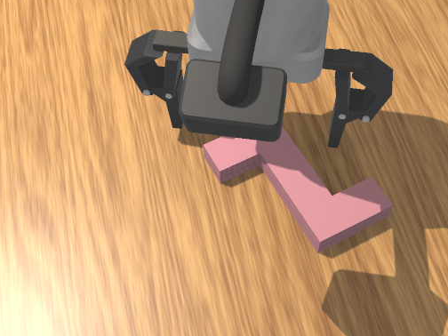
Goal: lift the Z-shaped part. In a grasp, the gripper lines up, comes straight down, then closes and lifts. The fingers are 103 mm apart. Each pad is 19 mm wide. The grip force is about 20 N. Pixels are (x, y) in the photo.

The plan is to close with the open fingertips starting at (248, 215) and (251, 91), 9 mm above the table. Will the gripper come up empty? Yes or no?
No
